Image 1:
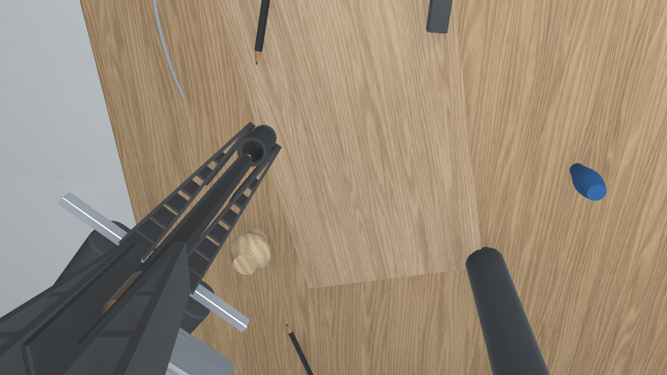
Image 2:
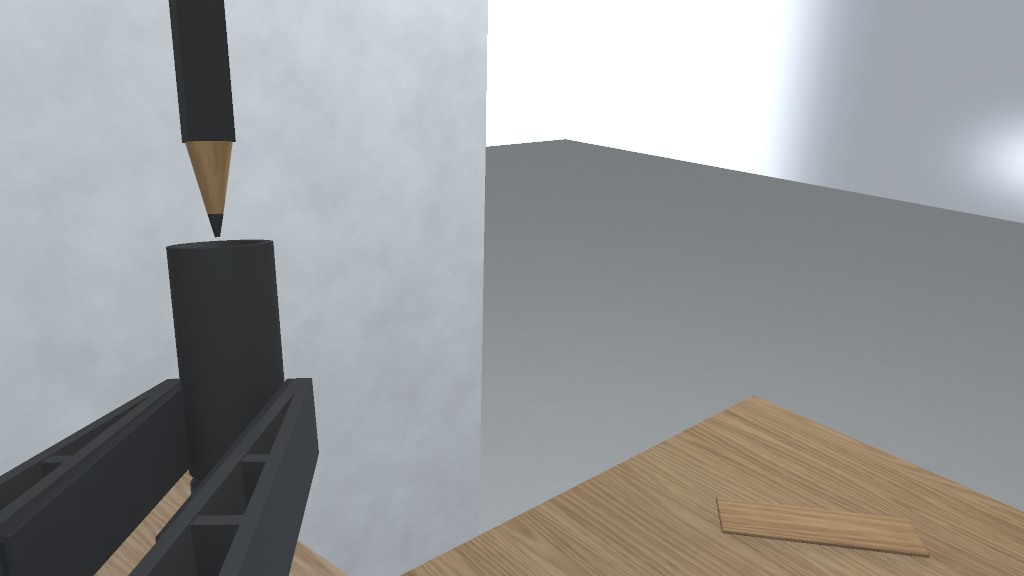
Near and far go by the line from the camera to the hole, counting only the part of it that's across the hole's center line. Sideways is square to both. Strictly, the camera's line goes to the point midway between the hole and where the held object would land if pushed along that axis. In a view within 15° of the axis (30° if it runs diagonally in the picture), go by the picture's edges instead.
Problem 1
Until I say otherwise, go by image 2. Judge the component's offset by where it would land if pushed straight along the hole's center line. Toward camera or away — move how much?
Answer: 1 mm away from the camera.
